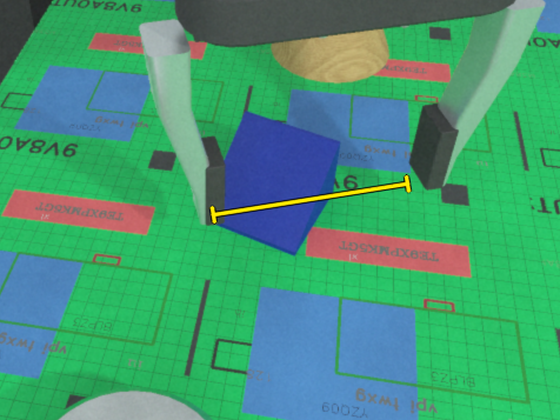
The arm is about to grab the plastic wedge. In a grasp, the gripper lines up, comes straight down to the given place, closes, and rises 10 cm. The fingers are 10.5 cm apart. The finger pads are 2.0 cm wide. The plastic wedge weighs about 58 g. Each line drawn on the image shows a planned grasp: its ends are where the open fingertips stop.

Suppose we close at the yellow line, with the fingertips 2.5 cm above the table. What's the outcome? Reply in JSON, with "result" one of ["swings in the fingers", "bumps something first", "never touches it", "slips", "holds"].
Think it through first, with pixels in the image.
Open fingertips: (213, 214) and (407, 183)
Way in: clear.
The fingers overlap it by 0.1 cm from their tips.
They meet a corner or a slope.
That's too steep for friction to hold.
Answer: {"result": "slips"}
